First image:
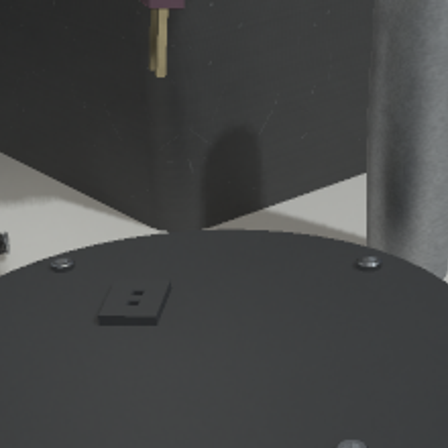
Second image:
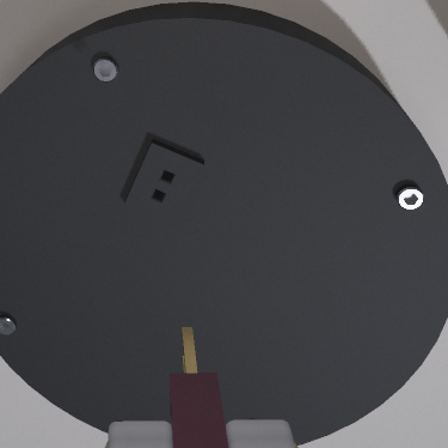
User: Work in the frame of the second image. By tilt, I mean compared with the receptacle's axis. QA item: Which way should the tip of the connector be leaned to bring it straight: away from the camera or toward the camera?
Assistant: The tip should be leaned 2.3° toward the camera.

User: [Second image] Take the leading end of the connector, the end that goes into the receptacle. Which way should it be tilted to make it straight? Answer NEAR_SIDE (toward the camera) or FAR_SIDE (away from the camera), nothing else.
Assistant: NEAR_SIDE

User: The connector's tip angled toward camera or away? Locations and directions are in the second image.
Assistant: away

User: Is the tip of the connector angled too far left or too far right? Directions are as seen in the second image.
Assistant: Too far left

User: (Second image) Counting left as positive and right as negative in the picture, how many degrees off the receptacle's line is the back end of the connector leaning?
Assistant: -7.2°

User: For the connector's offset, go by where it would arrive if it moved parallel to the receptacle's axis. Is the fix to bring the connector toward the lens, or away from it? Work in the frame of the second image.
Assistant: Toward the lens, 1.9 mm.

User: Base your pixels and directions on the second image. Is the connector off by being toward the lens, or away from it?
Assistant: Away from the lens, 1.9 mm.

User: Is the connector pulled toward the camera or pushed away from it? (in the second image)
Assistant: pushed

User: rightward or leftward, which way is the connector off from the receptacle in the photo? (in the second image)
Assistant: rightward

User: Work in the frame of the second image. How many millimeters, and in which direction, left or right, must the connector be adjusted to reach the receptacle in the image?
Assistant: 8.2 mm, left

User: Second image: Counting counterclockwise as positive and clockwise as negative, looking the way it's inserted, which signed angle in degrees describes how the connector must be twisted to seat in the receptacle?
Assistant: -23.5°
